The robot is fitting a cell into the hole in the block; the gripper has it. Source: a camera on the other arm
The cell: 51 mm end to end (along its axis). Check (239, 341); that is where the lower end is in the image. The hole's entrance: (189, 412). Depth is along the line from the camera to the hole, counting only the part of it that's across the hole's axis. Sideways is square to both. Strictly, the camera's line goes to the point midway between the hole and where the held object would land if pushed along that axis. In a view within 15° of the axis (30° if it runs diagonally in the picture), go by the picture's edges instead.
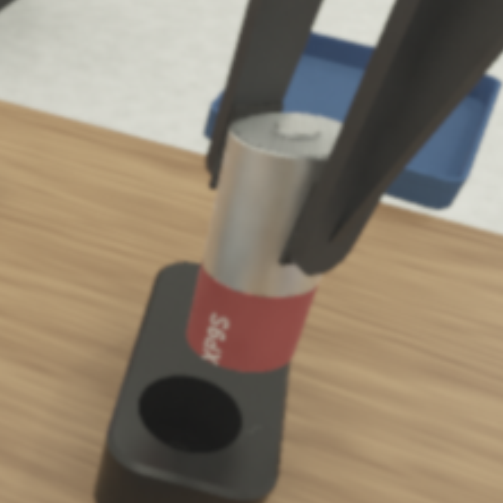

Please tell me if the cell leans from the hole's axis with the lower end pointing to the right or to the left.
Right
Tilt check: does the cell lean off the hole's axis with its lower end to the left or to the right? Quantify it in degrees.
Right, 5 deg
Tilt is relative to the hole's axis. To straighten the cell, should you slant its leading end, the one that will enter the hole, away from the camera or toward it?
away
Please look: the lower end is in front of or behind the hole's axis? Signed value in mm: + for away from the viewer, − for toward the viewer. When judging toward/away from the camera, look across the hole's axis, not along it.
7.5
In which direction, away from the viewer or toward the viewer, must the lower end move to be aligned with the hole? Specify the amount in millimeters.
Toward, 7.5 mm
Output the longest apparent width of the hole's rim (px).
107 px
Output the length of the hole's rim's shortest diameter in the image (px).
75 px
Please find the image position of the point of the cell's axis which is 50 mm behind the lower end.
(297, 132)
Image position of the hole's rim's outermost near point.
(175, 449)
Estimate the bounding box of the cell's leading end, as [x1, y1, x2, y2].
[186, 312, 294, 372]
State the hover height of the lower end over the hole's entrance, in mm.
21.8 mm
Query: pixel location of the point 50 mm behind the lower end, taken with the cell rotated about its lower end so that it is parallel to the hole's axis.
(316, 149)
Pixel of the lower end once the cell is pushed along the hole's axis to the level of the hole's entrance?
(216, 400)
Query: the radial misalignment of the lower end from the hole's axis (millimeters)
9.2 mm
